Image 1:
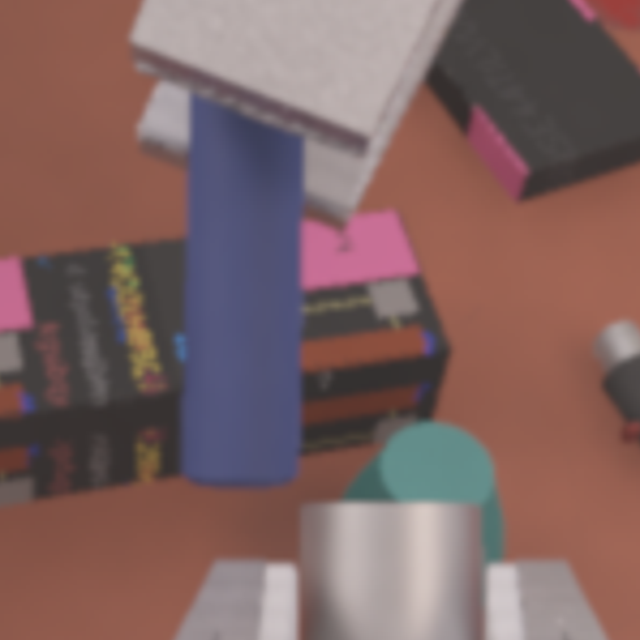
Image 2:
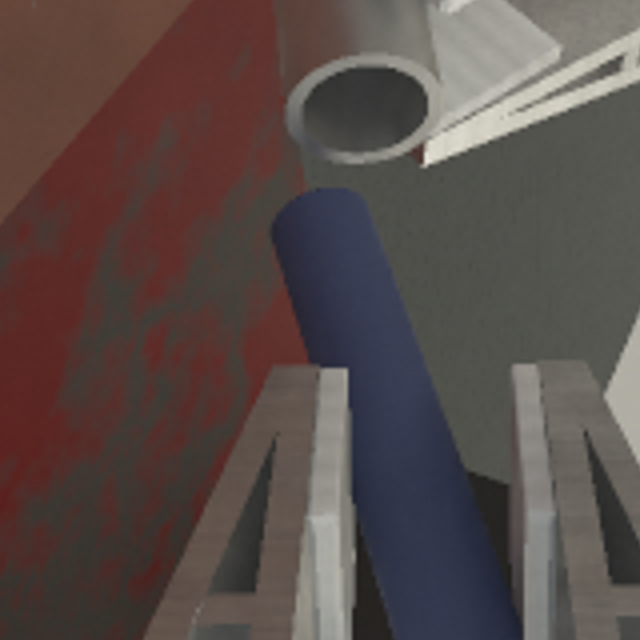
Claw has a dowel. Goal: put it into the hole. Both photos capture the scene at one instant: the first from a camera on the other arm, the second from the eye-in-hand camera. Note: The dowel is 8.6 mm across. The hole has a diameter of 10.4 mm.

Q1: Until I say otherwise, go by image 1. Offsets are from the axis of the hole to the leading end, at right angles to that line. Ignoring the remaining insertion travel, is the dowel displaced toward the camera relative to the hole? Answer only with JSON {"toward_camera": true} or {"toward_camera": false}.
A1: {"toward_camera": false}

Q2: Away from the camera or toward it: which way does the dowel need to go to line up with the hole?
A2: toward

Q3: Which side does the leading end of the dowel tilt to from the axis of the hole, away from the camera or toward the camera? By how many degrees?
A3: away, 10 deg
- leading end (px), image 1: (240, 481)
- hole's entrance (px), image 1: (390, 505)
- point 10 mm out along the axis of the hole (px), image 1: (390, 366)
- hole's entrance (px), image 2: (365, 110)
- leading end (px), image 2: (318, 216)
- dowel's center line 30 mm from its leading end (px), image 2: (423, 529)
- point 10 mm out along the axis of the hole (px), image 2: (379, 206)
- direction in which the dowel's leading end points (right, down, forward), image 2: [-0.30, -0.67, 0.68]
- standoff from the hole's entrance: 1.8 mm
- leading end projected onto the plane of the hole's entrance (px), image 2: (316, 200)
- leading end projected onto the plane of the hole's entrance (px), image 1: (240, 506)

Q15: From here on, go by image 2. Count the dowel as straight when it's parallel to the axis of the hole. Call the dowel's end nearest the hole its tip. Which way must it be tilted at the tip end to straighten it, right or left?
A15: right
